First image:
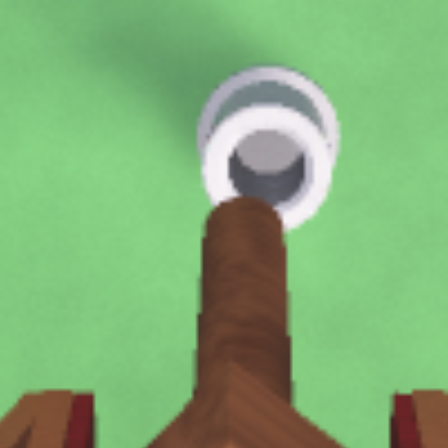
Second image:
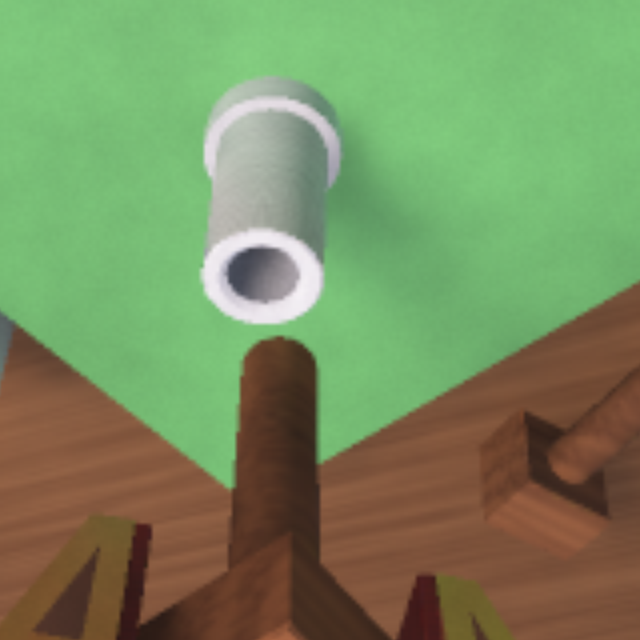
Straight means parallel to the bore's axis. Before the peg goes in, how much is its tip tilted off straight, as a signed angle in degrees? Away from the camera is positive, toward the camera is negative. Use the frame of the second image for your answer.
+14°
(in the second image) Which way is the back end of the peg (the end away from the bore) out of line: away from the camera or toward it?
Toward it
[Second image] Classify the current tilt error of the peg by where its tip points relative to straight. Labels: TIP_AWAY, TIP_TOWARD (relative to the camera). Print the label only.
TIP_AWAY
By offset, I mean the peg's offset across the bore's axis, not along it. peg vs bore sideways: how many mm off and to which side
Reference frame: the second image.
3.0 mm, right
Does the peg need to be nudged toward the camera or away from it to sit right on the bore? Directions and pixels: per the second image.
Away from it
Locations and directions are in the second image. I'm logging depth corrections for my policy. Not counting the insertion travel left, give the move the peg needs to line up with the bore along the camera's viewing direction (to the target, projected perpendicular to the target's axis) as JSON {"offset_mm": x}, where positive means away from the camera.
{"offset_mm": 3.8}
